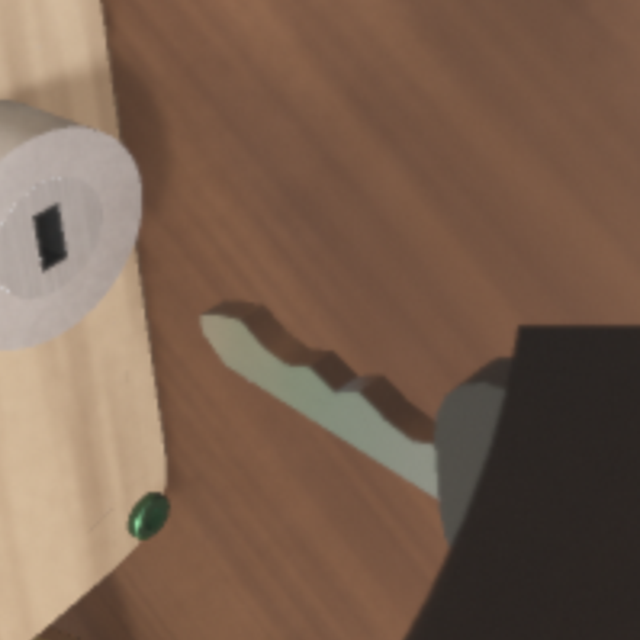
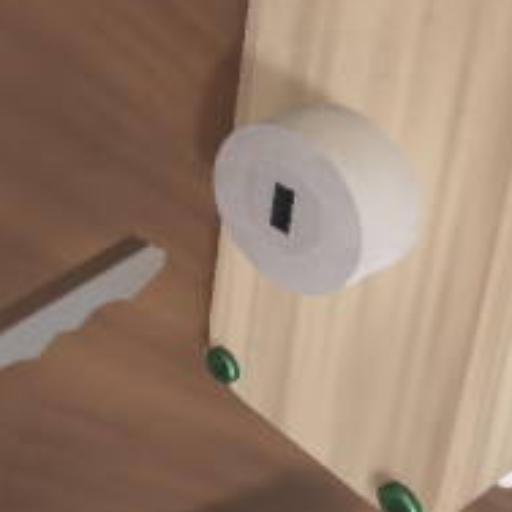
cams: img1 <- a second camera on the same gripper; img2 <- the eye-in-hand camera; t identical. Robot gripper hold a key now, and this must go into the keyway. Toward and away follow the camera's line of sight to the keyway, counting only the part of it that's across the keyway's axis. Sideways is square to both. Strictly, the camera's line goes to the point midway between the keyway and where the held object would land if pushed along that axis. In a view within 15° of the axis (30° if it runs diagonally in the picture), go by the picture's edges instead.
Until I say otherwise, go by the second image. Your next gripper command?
Tilt the key's back end 6° toward the top of the picture and 4° to the far side, pivoting on its leading end. Move the key 1.0 mm toward the bottom of the picture and 0.7 mm to the far side. Then push it straight in.
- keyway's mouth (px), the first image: (50, 237)
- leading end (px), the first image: (213, 315)
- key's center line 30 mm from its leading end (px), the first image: (452, 458)
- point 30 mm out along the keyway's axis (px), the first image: (272, 333)
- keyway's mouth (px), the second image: (282, 208)
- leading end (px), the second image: (155, 252)
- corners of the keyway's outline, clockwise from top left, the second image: (275, 181), (295, 192), (288, 236), (269, 224)
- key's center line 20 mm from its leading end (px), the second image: (36, 324)
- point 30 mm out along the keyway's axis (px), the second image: (107, 282)
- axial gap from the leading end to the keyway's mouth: 22.3 mm
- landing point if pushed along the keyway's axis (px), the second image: (281, 199)
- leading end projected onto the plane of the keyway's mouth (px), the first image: (53, 246)
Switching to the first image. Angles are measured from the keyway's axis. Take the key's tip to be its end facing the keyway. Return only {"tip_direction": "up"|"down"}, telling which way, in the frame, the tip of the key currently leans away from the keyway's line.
{"tip_direction": "up"}
